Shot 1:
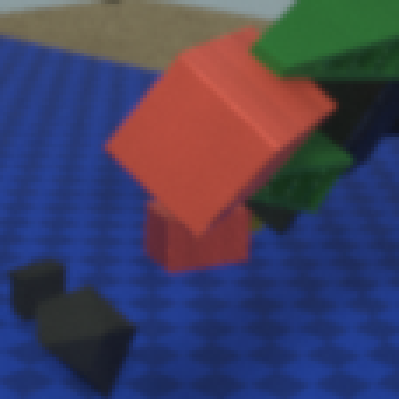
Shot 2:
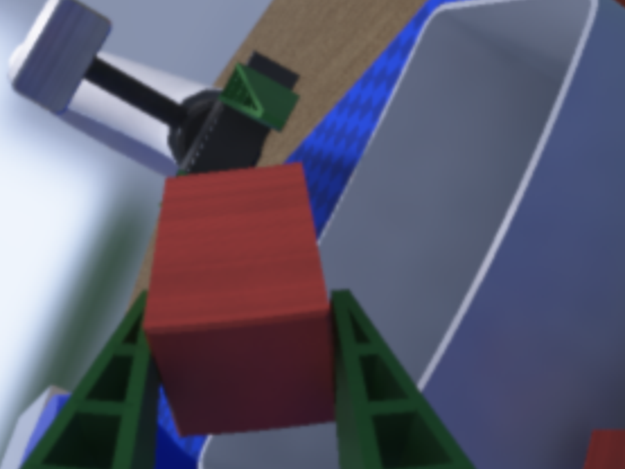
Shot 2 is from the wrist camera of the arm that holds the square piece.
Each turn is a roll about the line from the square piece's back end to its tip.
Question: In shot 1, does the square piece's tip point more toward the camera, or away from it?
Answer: toward
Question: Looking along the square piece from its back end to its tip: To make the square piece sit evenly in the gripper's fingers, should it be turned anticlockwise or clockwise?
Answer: clockwise
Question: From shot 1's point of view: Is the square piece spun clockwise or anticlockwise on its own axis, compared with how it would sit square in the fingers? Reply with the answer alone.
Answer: clockwise
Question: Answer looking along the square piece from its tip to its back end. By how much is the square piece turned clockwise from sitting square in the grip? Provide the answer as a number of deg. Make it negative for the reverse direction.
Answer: 7.4
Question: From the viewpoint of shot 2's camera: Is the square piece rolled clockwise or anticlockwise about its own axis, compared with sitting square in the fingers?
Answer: anticlockwise
